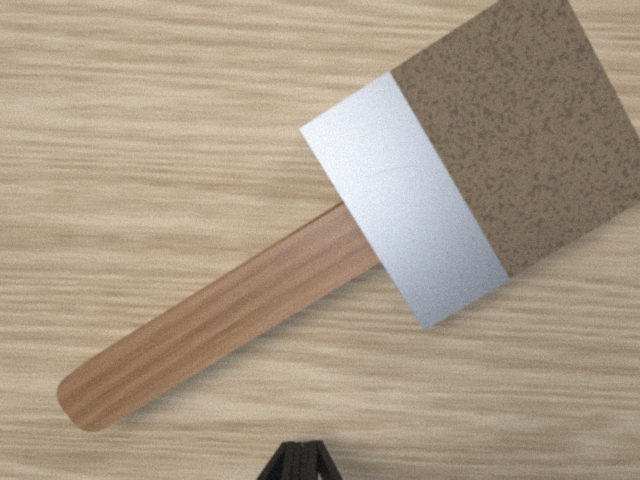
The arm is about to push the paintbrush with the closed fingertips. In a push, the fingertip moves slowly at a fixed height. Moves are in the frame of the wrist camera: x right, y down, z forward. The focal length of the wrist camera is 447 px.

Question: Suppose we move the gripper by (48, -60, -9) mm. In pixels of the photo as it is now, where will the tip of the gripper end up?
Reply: (480, 244)

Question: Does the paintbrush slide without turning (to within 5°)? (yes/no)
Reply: no
